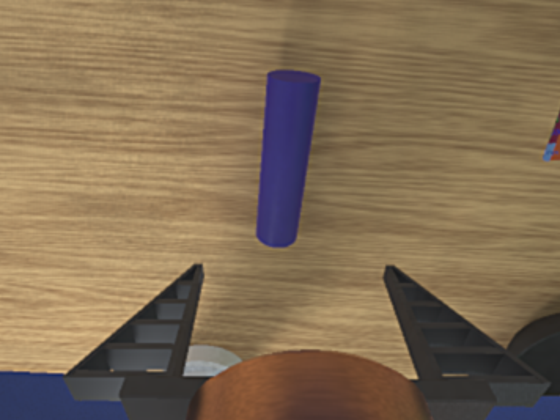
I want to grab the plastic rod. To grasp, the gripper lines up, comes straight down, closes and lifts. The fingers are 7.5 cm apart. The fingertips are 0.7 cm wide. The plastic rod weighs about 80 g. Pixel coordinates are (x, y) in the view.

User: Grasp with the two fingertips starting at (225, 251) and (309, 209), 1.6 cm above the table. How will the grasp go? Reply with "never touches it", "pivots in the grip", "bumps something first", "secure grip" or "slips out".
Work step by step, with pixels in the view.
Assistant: Way in: clear.
The fingers overlap it by 1.5 cm from their tips.
They meet a corner or a slope.
That's too steep for friction to hold.
Answer: slips out
